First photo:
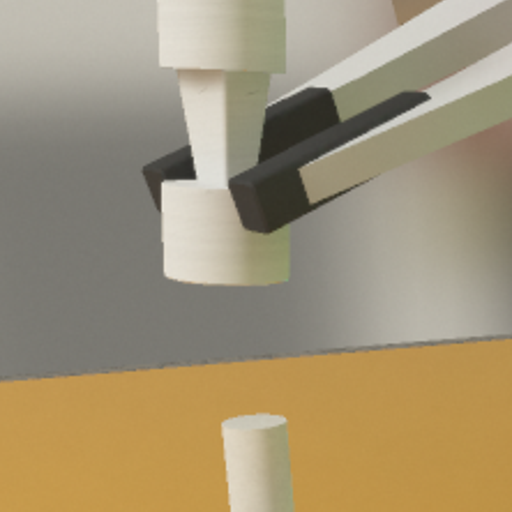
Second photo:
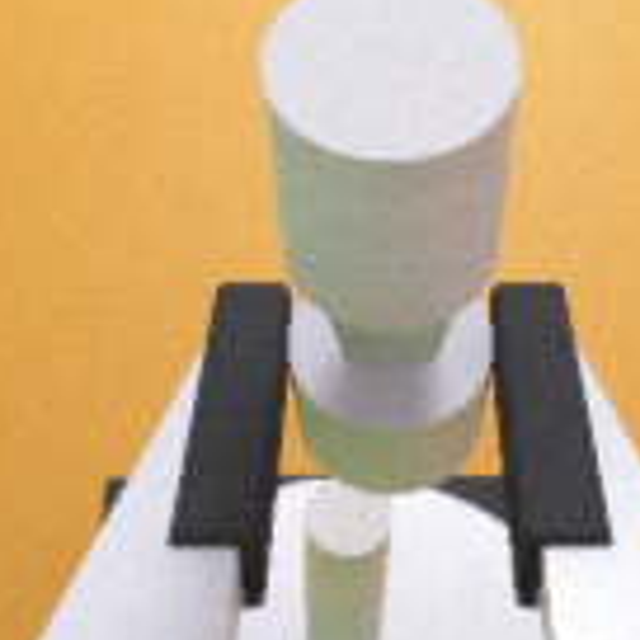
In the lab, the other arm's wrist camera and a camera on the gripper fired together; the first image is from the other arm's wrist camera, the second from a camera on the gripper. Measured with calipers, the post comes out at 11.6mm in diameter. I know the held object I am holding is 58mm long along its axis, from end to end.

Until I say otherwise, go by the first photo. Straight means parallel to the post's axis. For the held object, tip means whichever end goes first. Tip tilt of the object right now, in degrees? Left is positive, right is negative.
+4°
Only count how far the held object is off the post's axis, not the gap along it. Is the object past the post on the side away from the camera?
Yes
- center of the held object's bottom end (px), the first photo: (227, 276)
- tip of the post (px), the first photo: (254, 421)
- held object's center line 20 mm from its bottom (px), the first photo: (225, 156)
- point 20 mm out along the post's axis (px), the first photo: (243, 309)
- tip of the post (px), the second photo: (348, 514)
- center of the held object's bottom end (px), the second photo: (390, 410)
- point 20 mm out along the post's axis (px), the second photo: (353, 434)
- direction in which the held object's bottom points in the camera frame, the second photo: [0.00, 0.56, 0.83]
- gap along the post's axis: 25.2 mm
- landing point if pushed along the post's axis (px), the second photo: (381, 513)
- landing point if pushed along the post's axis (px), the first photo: (241, 418)
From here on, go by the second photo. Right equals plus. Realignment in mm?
-4.1 mm
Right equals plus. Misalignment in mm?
4.1 mm
